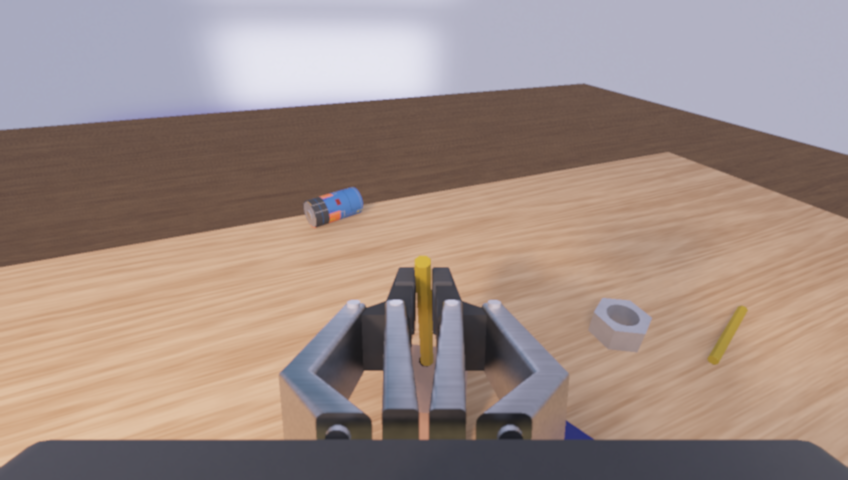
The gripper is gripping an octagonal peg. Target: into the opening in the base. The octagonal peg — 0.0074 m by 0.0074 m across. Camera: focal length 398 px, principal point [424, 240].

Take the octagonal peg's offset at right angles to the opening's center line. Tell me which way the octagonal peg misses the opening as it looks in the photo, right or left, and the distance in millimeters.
Right, 1.0 millimeters
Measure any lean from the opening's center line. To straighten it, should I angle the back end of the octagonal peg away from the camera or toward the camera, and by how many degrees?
Away from the camera, 2 degrees
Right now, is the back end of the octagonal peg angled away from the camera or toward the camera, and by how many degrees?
Toward the camera, 2 degrees
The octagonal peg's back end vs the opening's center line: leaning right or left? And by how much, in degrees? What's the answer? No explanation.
left, 2°
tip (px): [427, 360]
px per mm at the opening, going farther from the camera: 1.5
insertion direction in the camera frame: [0.00, 0.76, 0.66]
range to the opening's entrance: 24.5 cm
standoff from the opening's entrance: 0.0003 m
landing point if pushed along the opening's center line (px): [427, 360]
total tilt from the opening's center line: 3°
